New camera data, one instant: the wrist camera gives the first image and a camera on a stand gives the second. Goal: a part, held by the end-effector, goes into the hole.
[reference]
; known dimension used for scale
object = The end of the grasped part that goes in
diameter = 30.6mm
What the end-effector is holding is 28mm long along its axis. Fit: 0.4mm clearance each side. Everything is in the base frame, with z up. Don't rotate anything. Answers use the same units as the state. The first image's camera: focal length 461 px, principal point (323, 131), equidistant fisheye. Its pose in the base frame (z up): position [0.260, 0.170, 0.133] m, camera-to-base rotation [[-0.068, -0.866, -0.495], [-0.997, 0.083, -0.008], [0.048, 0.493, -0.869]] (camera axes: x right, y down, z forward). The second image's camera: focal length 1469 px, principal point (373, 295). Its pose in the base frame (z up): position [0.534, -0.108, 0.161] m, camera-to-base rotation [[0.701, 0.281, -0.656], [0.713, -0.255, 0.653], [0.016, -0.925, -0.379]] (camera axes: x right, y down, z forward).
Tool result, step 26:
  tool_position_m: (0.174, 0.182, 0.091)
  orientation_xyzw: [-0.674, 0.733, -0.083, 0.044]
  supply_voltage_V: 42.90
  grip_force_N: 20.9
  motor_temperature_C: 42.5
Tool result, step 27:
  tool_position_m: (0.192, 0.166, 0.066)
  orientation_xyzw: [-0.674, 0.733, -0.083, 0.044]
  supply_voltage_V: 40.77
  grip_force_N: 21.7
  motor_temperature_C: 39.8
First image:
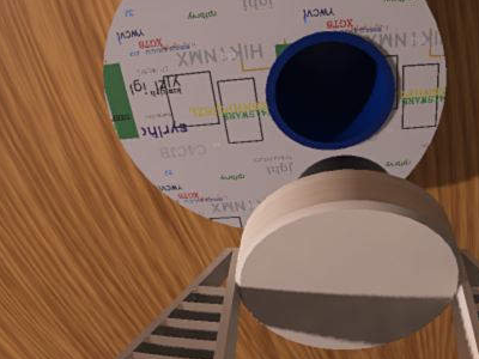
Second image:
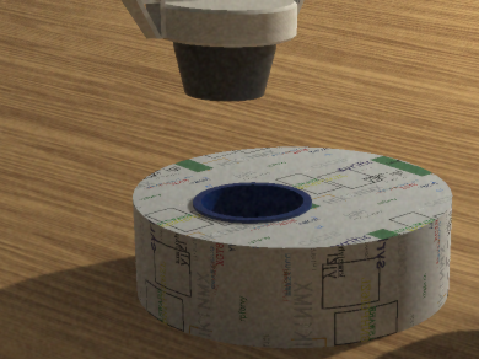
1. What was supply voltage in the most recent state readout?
40.77 V
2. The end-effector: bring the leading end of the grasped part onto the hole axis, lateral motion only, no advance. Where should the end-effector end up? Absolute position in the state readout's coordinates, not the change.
(0.204, 0.166, 0.066)
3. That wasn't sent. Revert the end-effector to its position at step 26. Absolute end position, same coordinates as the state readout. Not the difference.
(0.174, 0.182, 0.091)
